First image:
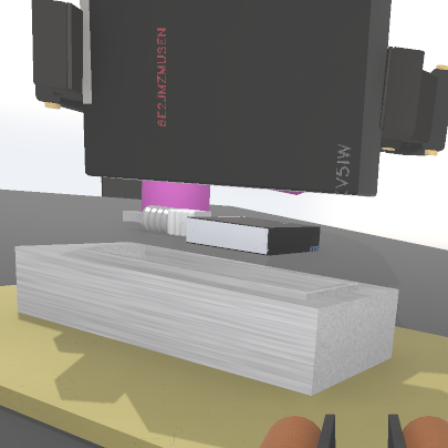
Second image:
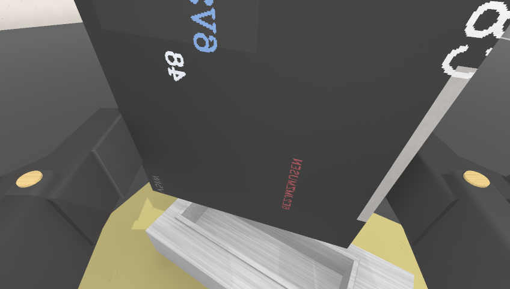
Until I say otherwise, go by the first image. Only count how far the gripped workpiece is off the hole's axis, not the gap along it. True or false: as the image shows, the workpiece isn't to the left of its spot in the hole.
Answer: True
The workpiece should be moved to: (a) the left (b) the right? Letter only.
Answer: a
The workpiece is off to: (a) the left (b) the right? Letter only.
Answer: b
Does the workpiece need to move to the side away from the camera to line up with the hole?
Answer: Yes
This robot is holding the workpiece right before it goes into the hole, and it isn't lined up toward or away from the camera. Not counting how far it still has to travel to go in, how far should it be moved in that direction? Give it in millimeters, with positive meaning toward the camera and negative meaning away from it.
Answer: -6.8 mm
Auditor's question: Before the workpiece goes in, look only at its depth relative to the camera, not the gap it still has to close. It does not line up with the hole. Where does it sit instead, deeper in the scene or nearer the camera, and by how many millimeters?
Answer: Nearer the camera, 6.8 mm
